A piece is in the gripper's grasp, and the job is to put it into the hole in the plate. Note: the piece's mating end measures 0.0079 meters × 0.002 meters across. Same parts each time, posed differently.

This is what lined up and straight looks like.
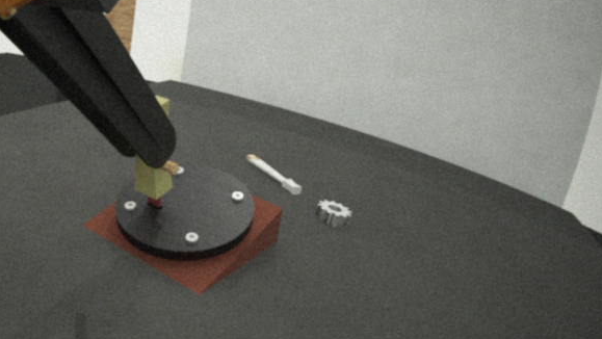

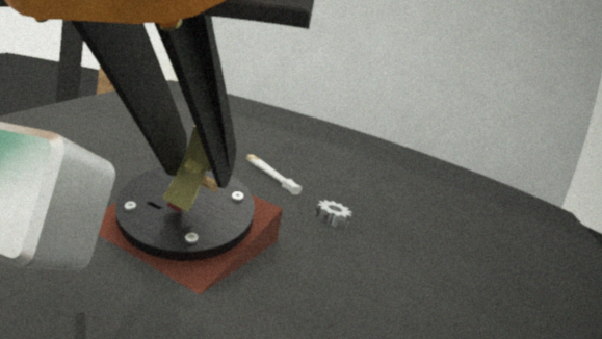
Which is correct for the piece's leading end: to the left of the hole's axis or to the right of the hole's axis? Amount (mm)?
right, 10 mm
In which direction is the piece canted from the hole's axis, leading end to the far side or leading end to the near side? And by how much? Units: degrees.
far side, 14°
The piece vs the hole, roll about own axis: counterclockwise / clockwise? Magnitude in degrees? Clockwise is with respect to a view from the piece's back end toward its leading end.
counterclockwise, 18°
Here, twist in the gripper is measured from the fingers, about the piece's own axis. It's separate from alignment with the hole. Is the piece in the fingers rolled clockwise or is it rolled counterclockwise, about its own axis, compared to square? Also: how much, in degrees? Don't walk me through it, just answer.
counterclockwise, 2°
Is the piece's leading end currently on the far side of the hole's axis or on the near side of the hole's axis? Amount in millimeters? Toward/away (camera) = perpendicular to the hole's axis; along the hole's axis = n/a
near side, 5 mm

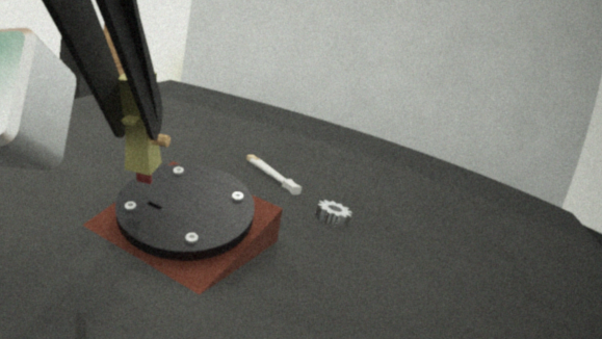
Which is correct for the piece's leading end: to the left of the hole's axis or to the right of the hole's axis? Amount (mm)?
left, 4 mm
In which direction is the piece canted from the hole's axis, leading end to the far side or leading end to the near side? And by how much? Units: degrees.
near side, 2°
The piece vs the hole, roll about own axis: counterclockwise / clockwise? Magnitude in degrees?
counterclockwise, 14°
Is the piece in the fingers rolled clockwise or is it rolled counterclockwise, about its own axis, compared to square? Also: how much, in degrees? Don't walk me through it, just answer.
clockwise, 13°
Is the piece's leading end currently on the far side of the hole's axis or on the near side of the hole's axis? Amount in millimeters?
far side, 5 mm

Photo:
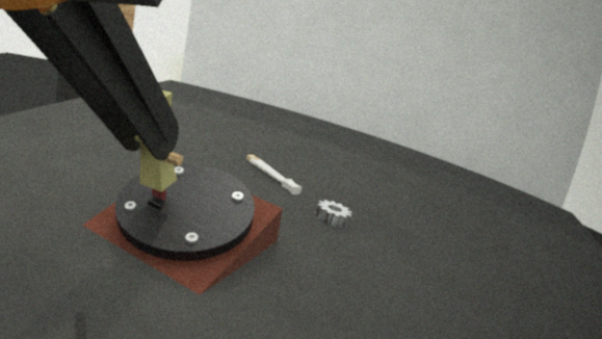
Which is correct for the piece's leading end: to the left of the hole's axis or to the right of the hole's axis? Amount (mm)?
right, 3 mm
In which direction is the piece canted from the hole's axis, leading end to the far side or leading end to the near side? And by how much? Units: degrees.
near side, 2°
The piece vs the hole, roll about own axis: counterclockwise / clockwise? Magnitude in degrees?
counterclockwise, 3°
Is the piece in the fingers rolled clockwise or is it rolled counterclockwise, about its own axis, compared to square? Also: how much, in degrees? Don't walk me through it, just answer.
clockwise, 4°
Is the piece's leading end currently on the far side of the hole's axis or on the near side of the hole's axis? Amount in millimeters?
far side, 6 mm

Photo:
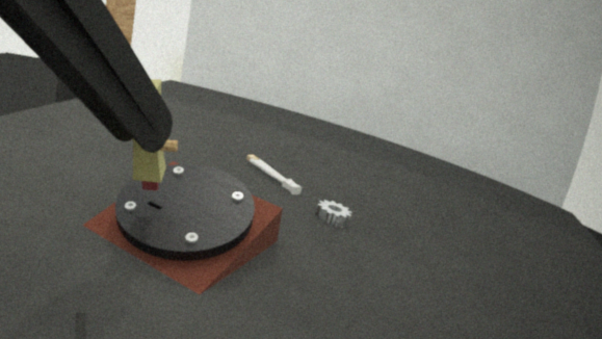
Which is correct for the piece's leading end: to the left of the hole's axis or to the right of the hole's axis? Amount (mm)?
left, 2 mm
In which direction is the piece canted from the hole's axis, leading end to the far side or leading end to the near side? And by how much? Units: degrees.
0°
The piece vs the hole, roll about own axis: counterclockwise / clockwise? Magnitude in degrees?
counterclockwise, 28°
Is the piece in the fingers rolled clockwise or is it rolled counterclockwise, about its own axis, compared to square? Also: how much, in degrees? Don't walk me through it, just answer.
counterclockwise, 28°
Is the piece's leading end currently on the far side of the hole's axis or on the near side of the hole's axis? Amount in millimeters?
far side, 2 mm

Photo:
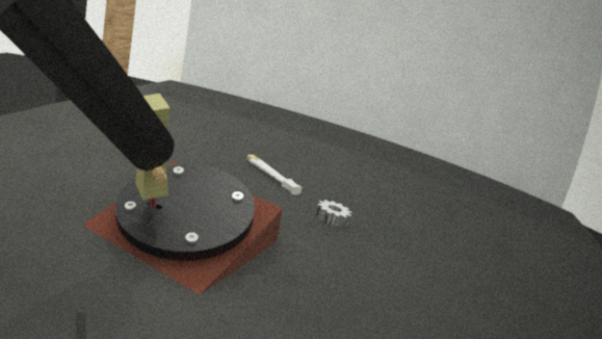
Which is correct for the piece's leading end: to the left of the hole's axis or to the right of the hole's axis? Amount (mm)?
left, 1 mm
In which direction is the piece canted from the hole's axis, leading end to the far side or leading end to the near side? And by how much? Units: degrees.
far side, 2°
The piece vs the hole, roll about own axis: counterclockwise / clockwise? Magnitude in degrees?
clockwise, 33°
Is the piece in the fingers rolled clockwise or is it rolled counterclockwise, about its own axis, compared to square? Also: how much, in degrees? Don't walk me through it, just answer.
clockwise, 7°
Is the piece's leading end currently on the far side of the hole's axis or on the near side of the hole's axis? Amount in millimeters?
near side, 1 mm

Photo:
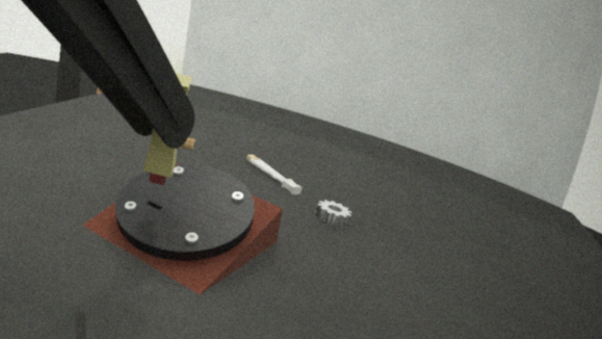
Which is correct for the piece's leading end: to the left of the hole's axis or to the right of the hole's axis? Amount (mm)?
right, 2 mm
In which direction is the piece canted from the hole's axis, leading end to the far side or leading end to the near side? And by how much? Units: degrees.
0°
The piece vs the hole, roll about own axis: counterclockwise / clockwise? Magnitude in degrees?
counterclockwise, 28°
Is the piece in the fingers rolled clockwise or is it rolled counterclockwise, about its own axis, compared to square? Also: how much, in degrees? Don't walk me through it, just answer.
counterclockwise, 28°
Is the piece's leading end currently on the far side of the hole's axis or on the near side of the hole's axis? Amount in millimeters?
far side, 4 mm
